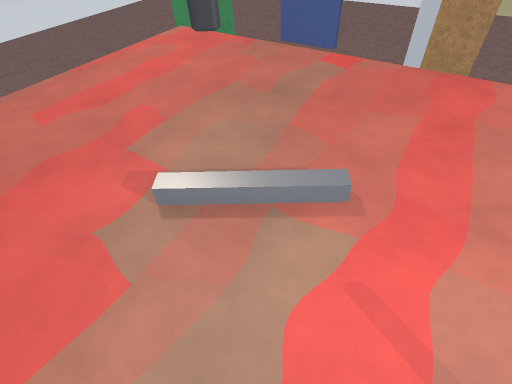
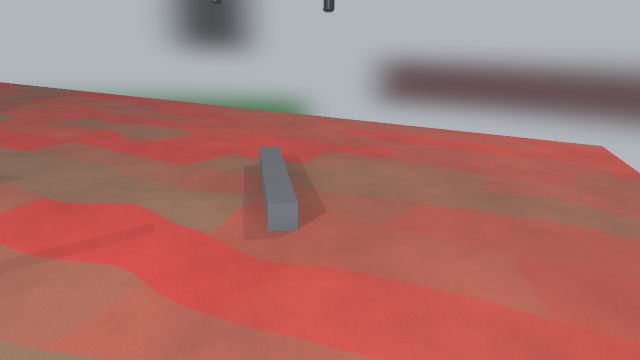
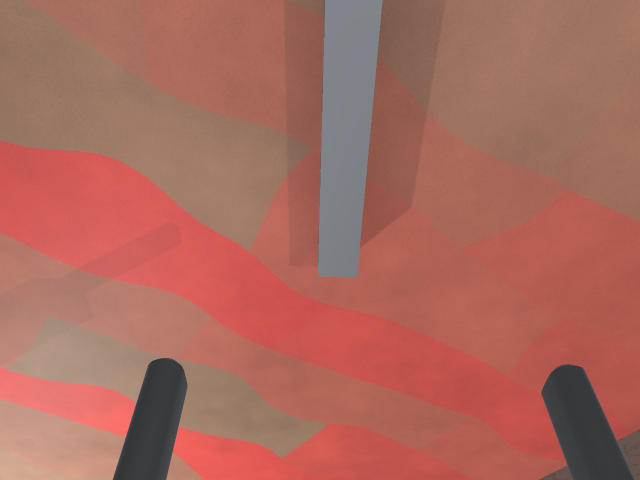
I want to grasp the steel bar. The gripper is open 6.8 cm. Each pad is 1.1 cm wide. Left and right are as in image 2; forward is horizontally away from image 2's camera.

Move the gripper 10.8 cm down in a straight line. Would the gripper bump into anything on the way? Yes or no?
No
